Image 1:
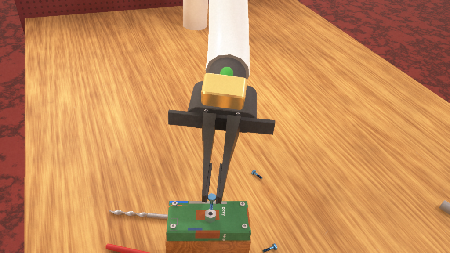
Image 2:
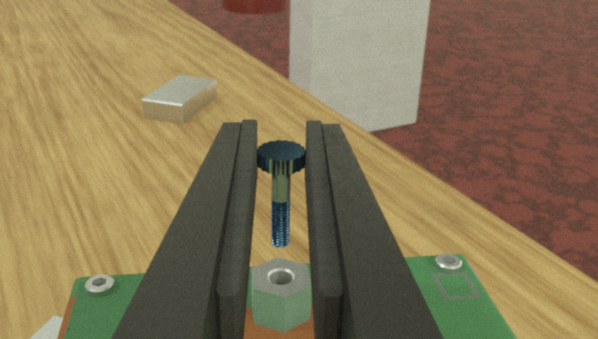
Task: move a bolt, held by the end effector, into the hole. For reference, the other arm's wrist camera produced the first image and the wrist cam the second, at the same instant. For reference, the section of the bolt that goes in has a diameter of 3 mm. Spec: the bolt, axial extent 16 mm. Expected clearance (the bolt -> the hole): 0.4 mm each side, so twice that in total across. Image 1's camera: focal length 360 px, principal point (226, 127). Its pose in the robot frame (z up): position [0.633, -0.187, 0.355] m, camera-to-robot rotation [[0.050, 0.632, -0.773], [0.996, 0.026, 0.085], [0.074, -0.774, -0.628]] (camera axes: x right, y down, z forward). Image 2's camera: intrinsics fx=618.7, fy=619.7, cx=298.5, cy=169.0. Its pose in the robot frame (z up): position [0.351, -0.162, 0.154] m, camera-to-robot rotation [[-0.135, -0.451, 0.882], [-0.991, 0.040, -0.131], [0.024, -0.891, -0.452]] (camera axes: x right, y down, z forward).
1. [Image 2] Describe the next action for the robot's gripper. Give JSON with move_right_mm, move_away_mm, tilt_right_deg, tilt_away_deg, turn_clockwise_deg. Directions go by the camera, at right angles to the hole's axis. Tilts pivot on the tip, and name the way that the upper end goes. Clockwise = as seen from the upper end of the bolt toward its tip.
{"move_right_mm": 0.2, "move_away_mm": 0.2, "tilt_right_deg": 0, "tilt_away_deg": 0, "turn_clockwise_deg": 0}

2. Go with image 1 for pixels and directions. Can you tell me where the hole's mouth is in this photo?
(210, 213)

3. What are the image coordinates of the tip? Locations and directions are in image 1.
(211, 208)

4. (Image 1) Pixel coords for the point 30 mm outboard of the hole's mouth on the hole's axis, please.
(212, 191)

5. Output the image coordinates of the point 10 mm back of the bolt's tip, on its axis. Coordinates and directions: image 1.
(211, 201)

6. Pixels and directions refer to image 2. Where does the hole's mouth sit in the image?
(280, 276)

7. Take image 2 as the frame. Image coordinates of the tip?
(280, 242)

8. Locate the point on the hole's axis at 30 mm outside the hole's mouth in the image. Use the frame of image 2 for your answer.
(283, 103)

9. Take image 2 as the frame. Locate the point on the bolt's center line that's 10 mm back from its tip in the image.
(280, 187)

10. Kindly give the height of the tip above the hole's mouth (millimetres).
6.6 mm

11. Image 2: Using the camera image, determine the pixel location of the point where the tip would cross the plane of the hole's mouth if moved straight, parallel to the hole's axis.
(279, 277)

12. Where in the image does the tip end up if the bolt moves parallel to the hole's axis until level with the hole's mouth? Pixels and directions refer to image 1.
(210, 213)
